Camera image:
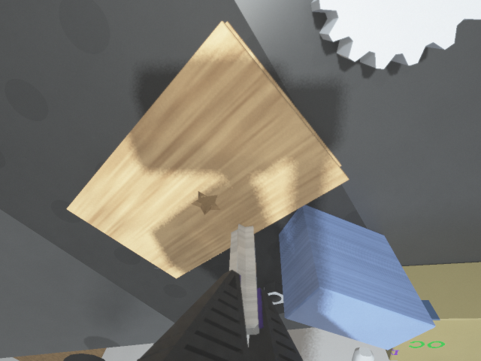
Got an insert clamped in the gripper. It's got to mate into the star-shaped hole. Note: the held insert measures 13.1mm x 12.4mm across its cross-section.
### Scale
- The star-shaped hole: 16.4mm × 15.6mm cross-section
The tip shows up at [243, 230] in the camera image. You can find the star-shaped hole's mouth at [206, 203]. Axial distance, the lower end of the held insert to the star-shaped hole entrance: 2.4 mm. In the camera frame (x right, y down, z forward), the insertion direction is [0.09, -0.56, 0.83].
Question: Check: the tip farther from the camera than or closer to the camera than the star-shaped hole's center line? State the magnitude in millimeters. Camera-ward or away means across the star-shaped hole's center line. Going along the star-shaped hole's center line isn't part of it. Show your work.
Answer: Tip at [243, 230], star-shaped hole at [206, 203]
Gap along the axis ≈ 2.4 mm
Pushed straight in, it lands at [244, 227]
Its miss has a component of 16.4 px farther from the camera
Scale that way ≈ 1.36 px/mm
Offset = 16.4 / 1.36 = 12.1 mm
Answer: 12.1 mm farther
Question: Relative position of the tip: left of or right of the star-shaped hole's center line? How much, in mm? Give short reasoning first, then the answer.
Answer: Tip at [243, 230], star-shaped hole at [206, 203]
Gap along the axis ≈ 2.4 mm
Pushed straight in, it lands at [244, 227]
Its miss has a component of 41.7 px right
Scale that way ≈ 1.85 px/mm
Offset = 41.7 / 1.85 = 22.5 mm
Answer: 22.5 mm right
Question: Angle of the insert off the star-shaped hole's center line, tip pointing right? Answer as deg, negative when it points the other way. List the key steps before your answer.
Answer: Tip at [243, 230]
30 mm back along its center line: [243, 281]
If it were straight, that would be at [238, 280]
The difference has a component of 5.6 px right
At about 2.25 px/mm, that's 5.6 / 2.25 = 2.5 mm
Its back end leans asin(2.5 / 30) = 5° that way, so its tip points left
Answer: -5
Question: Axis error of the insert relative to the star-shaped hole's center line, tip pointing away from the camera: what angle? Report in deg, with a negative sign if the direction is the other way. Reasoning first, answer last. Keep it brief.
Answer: If it were straight, the insert would be seen about 46° from end-on
It's seen about 48° from end-on
Its back end leans 48 - 46 = 2° farther from the camera, so its tip points closer to the camera
Answer: -2
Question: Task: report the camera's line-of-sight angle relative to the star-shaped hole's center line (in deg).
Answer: 41
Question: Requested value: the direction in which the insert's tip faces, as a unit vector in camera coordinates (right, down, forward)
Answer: [0.02, -0.59, 0.81]
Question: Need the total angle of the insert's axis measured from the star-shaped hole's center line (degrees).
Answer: 5
